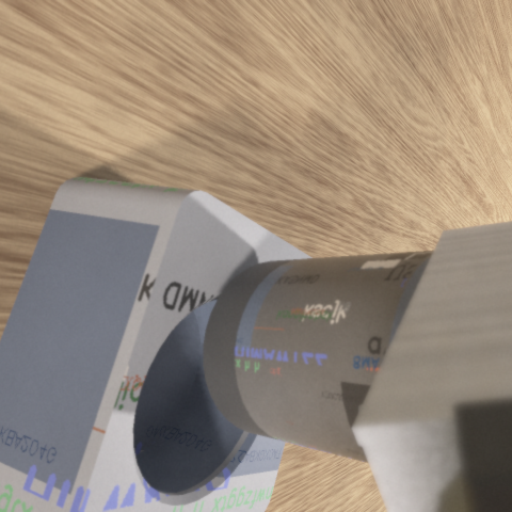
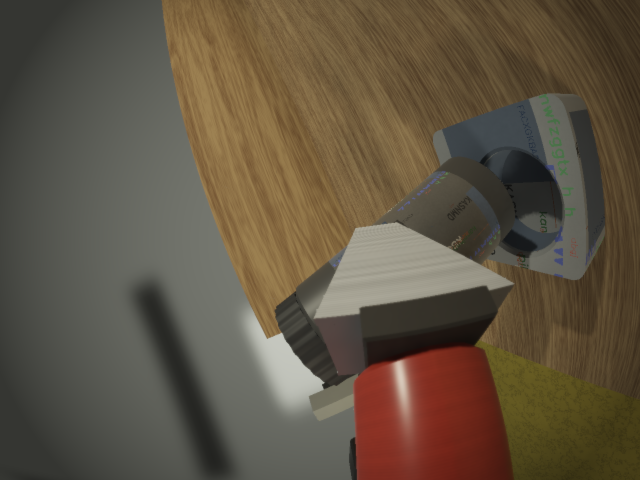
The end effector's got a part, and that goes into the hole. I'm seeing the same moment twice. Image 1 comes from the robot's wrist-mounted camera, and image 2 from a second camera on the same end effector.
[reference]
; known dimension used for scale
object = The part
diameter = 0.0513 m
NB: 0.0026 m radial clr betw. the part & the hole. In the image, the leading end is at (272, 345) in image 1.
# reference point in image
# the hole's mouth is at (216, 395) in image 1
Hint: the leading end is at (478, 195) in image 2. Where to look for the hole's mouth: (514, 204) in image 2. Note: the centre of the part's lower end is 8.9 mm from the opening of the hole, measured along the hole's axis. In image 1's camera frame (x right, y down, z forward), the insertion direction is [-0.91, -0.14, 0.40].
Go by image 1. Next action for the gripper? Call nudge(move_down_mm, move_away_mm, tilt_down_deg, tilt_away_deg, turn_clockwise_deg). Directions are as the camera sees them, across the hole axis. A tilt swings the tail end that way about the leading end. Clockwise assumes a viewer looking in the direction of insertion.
nudge(18.1, -6.7, 5, 18, 0)
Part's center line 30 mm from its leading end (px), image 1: (346, 351)
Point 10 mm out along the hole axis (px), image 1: (244, 404)
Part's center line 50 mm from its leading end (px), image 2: (416, 256)
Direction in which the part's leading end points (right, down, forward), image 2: [0.77, -0.63, 0.01]
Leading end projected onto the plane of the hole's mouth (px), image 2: (487, 191)
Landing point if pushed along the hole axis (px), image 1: (248, 339)
